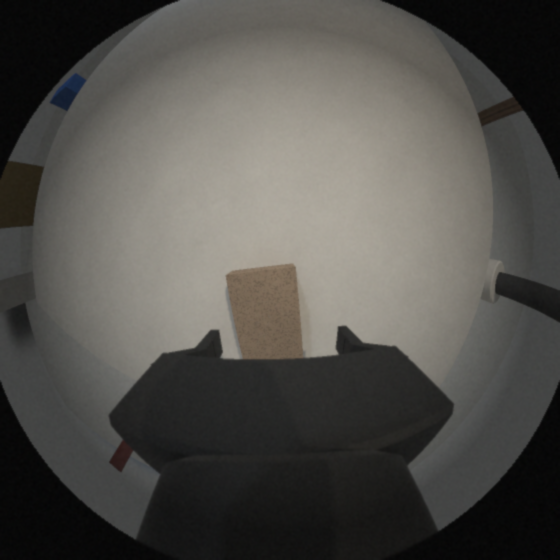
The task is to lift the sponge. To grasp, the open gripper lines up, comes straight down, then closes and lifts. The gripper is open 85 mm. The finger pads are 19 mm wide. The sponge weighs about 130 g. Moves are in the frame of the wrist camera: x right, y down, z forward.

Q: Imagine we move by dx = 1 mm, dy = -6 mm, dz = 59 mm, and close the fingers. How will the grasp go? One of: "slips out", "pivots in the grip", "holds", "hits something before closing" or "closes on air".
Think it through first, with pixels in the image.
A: Open fingertips: (239, 317) and (321, 315)
Their height above the table: 13 mm
Way in: a finger hits the sponge at (237, 331).
Answer: hits something before closing
